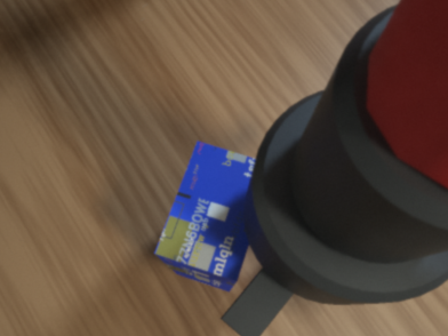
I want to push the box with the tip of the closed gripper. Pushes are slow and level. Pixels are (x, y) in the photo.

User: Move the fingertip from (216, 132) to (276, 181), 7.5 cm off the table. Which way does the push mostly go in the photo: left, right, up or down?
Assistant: right

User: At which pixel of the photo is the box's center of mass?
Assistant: (216, 230)

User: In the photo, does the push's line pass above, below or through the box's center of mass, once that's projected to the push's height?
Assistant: Above it

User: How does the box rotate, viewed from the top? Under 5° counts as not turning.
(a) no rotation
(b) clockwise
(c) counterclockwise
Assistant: b
